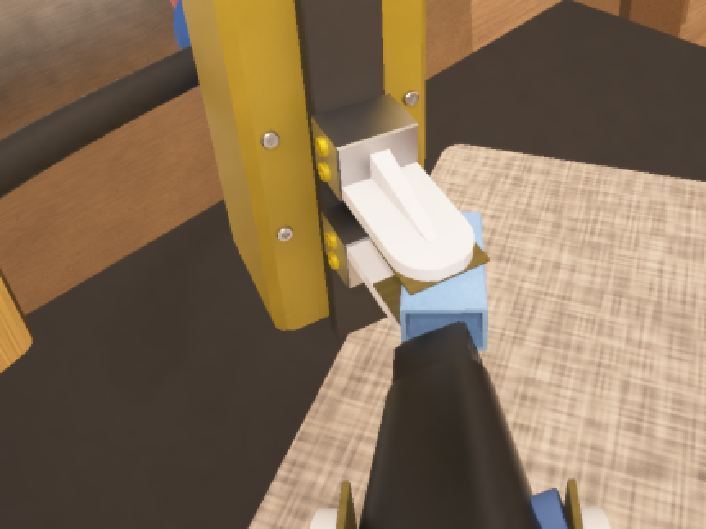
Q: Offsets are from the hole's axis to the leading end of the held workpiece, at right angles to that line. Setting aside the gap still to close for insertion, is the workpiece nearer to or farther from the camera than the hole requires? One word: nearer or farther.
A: nearer
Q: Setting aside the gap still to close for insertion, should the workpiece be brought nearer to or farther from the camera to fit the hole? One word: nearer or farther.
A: farther
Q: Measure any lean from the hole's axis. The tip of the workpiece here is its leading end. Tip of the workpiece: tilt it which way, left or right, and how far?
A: 3° to the right
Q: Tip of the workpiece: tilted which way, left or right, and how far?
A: 3° to the left
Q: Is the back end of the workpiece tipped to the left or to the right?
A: right
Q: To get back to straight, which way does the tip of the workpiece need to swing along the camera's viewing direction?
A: Toward the camera
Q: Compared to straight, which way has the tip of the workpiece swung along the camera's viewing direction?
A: Away from the camera
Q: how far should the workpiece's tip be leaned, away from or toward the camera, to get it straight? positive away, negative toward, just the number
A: -17°
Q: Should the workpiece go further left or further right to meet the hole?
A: right
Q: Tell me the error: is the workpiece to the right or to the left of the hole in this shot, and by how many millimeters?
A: To the left, 1.4 millimeters
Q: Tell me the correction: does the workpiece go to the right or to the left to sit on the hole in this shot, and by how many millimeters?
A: To the right, 1.4 millimeters
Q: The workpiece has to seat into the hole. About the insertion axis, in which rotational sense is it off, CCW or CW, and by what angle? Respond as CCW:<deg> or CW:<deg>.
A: CCW:20
